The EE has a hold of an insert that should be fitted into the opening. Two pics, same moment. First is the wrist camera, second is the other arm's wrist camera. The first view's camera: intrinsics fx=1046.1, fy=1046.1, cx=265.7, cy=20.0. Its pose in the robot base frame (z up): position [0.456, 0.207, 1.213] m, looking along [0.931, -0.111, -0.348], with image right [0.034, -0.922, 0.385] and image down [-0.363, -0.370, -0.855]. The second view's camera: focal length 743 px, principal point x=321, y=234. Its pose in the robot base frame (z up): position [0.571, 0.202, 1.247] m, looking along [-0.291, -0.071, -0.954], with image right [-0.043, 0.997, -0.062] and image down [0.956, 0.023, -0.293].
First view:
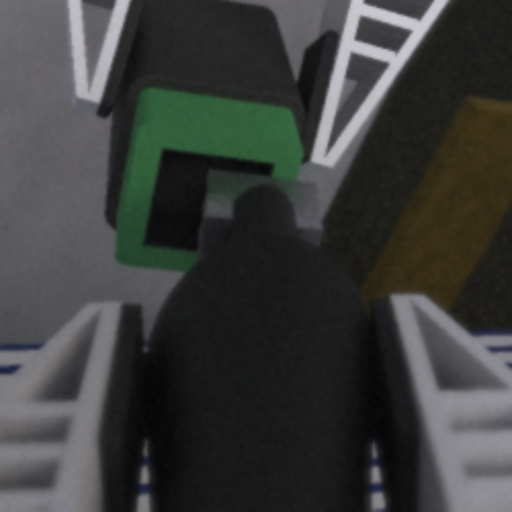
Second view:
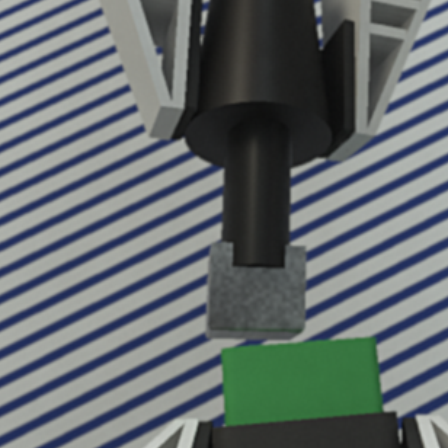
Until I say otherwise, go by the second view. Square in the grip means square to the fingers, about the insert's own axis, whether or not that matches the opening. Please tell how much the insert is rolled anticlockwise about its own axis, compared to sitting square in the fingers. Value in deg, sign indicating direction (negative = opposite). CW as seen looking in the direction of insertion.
-10

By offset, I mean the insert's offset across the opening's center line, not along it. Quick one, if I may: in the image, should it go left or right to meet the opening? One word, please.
right

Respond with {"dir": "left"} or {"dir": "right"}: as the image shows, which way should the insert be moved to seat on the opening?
{"dir": "right"}

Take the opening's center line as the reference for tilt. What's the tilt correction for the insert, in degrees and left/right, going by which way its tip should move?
5° right

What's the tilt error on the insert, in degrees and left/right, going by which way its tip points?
5° left

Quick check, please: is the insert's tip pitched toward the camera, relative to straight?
No

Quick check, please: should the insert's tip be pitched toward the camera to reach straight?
Yes

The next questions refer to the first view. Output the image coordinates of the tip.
x=254, y=220

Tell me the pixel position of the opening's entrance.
x=208, y=205

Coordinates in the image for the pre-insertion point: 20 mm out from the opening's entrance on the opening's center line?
x=219, y=316

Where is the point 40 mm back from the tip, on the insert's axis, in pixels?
x=260, y=487

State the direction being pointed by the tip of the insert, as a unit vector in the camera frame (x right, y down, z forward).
[-0.02, -0.32, 0.95]

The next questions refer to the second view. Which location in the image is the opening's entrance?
x=293, y=350

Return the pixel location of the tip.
x=252, y=335

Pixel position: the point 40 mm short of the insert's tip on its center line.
x=260, y=50

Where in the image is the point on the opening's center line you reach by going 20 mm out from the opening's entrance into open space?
x=281, y=203

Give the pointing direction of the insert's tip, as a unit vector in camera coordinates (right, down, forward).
[-0.01, 0.97, -0.23]

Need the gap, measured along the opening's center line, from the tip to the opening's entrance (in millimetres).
2.3 mm

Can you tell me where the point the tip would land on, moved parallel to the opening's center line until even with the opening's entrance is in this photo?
x=254, y=353

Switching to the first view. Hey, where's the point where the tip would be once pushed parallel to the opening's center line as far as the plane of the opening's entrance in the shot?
x=252, y=209

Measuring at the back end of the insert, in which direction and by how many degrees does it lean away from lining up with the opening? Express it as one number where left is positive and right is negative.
+4°
